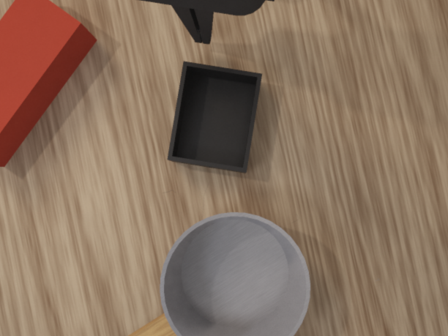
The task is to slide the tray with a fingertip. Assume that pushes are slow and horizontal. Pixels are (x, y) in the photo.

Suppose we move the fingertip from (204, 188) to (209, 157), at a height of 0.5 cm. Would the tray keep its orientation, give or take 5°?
Yes.

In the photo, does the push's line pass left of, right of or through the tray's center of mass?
Through it

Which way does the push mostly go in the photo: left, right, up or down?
up
